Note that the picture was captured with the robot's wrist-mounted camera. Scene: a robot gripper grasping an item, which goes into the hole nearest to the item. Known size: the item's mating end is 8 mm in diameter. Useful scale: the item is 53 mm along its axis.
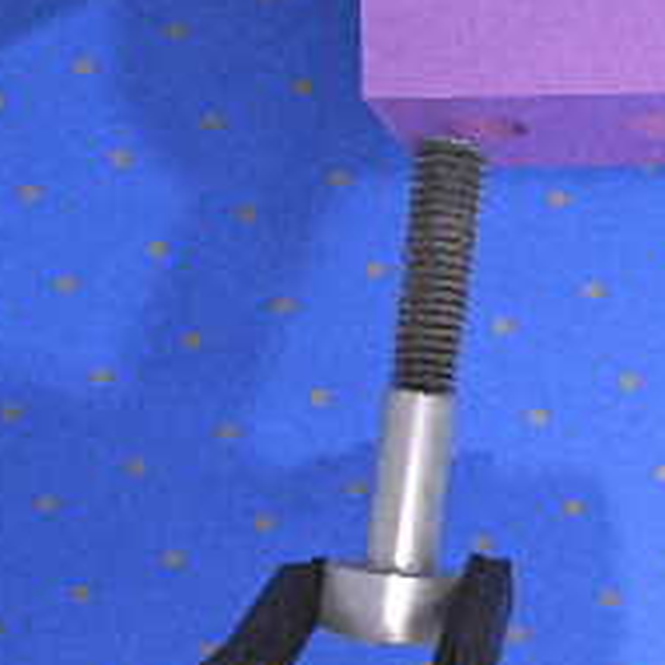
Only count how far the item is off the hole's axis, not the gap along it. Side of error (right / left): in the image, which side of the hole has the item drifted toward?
Left
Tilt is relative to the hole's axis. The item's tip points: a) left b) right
b
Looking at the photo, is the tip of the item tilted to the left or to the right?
To the right.
